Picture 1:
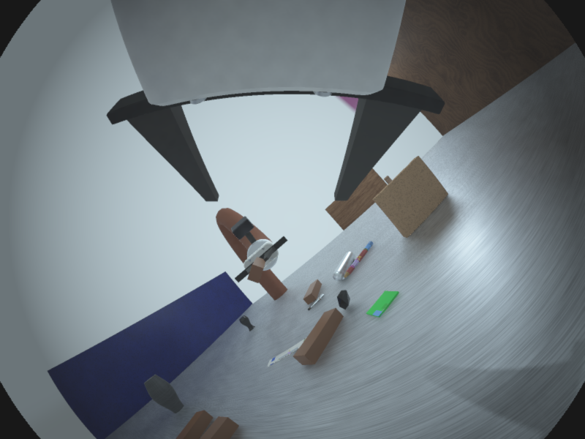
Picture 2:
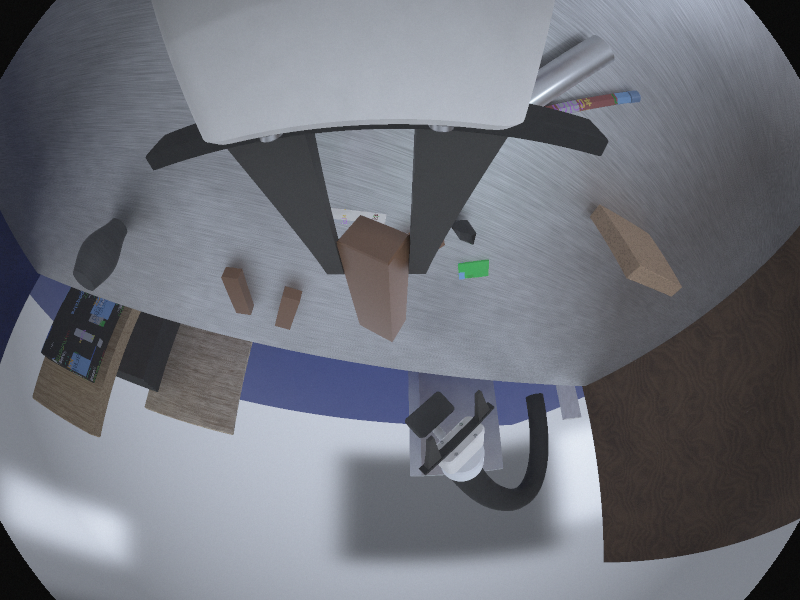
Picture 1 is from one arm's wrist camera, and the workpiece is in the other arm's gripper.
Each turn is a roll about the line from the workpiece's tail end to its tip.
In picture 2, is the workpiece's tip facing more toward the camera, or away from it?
away
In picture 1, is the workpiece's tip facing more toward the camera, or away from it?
toward
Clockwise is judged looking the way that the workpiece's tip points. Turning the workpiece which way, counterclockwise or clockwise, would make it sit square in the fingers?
counterclockwise
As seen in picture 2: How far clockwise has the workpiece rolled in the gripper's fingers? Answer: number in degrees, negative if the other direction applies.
29
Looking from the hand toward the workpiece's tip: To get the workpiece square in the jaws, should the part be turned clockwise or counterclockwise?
counterclockwise
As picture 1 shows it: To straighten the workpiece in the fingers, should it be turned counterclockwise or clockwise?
clockwise
